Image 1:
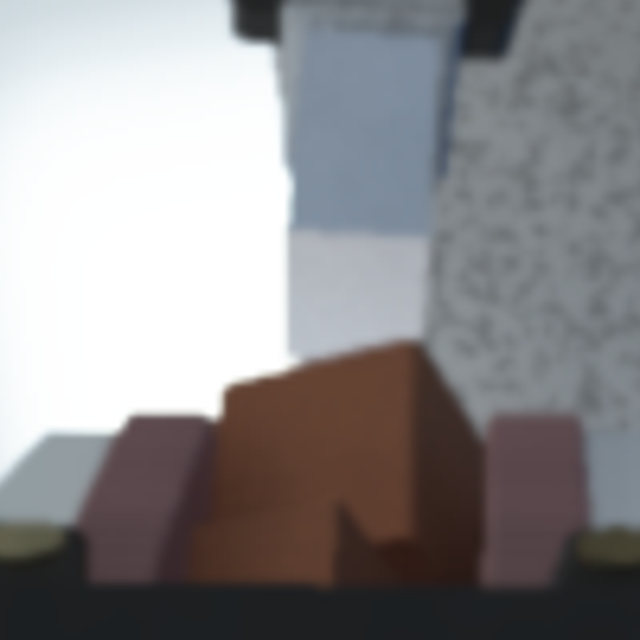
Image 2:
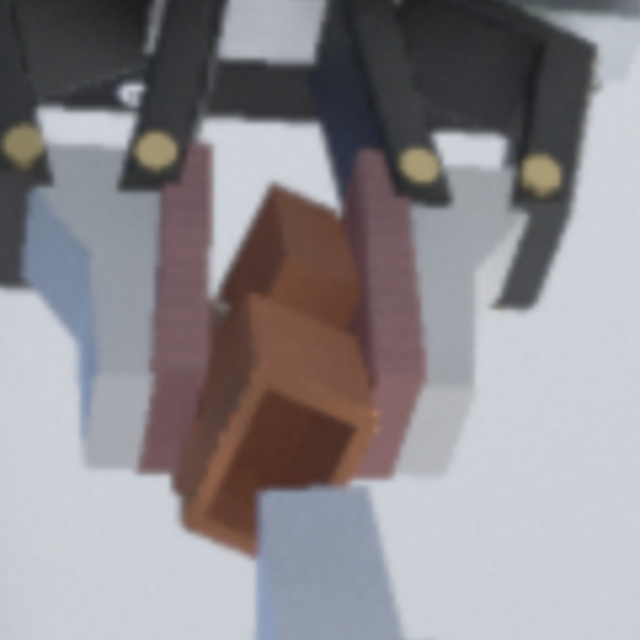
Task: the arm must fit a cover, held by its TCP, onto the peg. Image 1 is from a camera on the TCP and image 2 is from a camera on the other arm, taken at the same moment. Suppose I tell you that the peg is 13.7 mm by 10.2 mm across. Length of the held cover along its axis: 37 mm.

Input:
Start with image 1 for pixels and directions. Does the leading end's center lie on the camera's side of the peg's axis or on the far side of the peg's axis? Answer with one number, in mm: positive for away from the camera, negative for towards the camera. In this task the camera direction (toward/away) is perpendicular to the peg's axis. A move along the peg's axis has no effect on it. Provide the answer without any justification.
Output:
-1
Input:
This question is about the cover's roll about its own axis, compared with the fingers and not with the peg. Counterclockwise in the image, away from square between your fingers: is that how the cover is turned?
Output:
Yes
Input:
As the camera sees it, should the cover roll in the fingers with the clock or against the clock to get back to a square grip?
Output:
with the clock
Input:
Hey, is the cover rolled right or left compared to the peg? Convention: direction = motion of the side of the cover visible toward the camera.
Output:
Left
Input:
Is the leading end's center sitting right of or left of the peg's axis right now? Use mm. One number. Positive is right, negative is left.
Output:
2
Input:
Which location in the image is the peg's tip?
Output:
[352, 301]
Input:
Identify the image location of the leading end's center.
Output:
[369, 435]
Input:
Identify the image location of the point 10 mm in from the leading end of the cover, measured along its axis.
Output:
[362, 560]
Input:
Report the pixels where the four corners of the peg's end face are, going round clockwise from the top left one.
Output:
[282, 229], [430, 238], [417, 368], [280, 360]
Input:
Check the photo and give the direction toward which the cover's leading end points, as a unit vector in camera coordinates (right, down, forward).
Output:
[-0.02, -0.82, 0.57]
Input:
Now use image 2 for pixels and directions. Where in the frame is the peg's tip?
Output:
[311, 561]
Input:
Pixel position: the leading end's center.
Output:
[281, 472]
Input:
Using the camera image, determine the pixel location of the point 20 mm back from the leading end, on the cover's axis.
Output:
[265, 368]
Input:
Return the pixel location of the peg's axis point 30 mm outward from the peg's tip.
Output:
[281, 378]
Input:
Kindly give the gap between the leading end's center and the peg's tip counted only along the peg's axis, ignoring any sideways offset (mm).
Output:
13
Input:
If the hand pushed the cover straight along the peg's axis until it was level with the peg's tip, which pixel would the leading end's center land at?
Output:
[293, 557]
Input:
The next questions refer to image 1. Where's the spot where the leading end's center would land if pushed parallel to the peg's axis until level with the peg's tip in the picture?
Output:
[376, 297]
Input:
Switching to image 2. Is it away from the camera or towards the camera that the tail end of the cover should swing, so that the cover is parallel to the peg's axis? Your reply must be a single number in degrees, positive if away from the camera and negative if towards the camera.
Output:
-2
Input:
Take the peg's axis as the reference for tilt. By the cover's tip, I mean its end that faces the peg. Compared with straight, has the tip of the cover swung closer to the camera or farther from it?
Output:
closer
